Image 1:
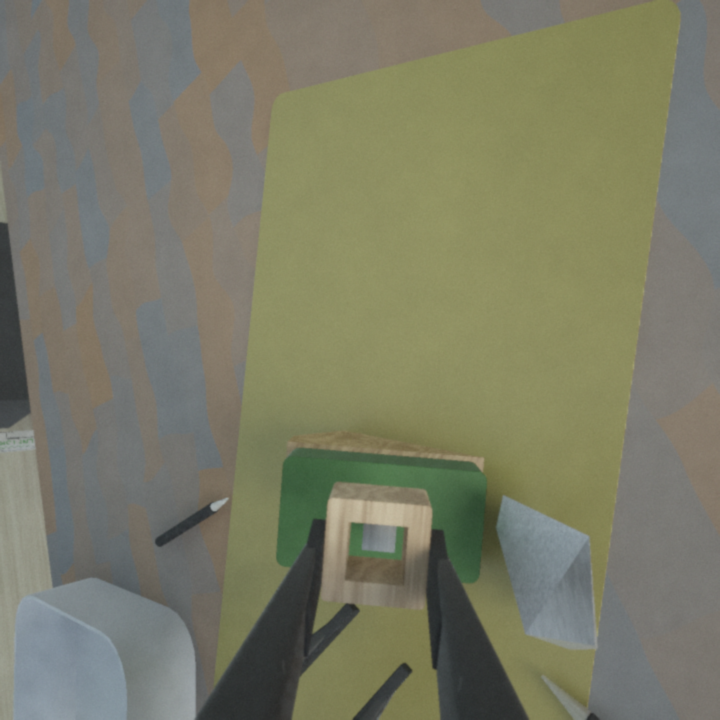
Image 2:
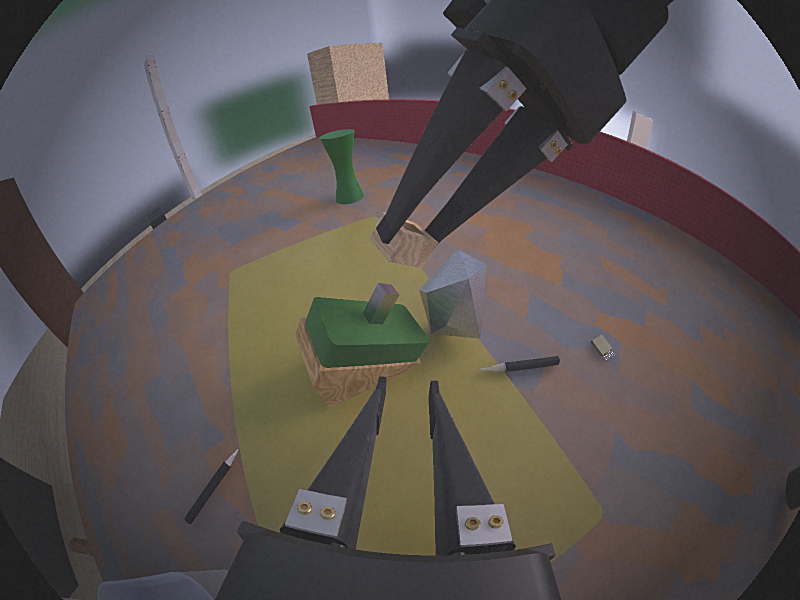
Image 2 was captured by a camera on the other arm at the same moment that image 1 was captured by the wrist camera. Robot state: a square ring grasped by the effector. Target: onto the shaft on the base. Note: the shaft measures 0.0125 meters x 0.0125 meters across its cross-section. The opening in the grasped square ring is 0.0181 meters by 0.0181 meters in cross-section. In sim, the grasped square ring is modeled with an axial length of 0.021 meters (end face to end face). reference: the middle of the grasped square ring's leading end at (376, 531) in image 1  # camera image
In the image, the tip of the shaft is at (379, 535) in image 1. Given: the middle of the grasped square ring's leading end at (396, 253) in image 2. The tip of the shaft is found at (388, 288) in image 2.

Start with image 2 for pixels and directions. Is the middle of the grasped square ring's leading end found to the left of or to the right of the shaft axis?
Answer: Left
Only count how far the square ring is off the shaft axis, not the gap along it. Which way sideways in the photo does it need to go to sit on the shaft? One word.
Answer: right
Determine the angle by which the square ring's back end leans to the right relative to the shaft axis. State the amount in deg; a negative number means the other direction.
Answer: 0.0
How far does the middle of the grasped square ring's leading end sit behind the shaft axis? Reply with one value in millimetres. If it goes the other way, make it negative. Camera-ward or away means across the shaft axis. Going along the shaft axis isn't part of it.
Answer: 6
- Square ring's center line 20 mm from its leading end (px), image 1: (376, 552)
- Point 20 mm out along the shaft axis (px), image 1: (379, 553)
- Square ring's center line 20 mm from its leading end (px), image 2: (409, 228)
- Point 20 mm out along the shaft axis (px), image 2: (401, 265)
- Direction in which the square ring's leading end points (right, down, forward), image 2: [-0.45, 0.78, 0.44]
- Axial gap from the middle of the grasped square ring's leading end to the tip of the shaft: 24 mm
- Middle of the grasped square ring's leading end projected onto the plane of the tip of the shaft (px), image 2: (381, 281)
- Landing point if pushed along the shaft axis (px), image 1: (377, 511)
